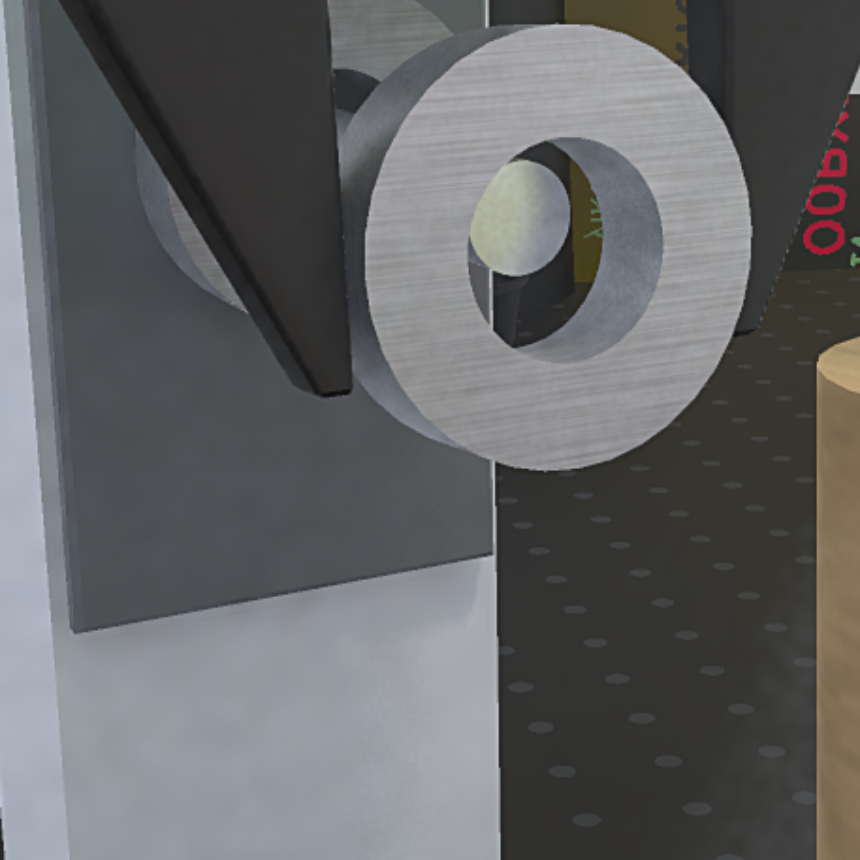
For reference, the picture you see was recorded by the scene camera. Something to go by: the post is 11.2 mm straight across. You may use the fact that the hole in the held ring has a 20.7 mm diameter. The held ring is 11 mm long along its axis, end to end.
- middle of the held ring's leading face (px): (510, 241)
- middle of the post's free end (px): (520, 218)
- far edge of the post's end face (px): (566, 234)
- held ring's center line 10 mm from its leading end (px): (562, 250)
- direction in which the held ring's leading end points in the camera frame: [-0.49, -0.16, 0.86]
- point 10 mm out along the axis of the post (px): (571, 235)
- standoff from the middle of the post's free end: 1.8 mm
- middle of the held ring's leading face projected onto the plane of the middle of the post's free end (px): (501, 238)
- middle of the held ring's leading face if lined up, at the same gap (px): (528, 221)
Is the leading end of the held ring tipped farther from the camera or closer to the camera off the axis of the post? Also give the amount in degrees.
1° farther
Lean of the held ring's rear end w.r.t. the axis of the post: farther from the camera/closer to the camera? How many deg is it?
1° closer
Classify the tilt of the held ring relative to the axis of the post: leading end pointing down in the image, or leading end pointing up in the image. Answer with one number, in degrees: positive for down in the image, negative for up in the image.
+5
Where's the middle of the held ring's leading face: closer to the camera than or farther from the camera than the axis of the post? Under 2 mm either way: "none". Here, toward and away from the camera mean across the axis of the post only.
none
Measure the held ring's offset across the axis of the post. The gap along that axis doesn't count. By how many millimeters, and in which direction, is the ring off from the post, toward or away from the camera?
1.2 mm toward the camera
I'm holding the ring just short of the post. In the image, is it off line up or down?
down
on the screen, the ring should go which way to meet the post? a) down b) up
b
